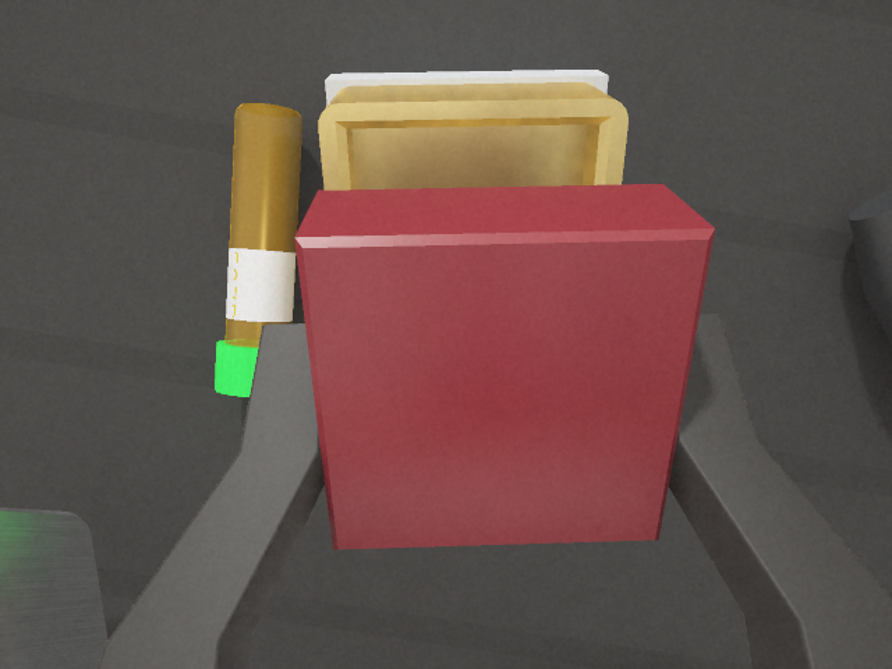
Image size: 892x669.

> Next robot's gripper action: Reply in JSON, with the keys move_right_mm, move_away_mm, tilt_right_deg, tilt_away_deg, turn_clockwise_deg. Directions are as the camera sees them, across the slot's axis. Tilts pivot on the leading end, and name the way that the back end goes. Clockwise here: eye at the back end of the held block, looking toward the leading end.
{"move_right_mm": 0.2, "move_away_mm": 0.0, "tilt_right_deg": 0, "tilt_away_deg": 0, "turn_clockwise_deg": 0}
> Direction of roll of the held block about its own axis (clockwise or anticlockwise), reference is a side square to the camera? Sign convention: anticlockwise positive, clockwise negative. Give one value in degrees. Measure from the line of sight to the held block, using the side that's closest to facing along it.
-10
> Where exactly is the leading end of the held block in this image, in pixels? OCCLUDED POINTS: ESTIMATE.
(487, 336)
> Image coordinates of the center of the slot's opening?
(473, 249)
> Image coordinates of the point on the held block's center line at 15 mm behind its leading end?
(497, 387)
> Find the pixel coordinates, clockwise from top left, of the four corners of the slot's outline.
(345, 130), (601, 126), (581, 349), (363, 355)
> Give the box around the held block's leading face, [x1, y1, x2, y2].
[326, 188, 653, 458]
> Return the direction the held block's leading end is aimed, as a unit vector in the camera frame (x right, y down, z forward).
[-0.03, -0.47, 0.88]
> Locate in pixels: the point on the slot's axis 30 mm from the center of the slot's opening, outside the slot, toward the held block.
(484, 313)
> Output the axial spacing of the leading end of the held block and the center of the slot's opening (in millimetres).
38.3
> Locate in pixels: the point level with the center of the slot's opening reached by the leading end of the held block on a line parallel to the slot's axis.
(472, 249)
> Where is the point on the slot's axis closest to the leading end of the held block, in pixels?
(489, 336)
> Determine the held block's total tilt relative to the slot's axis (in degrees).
0
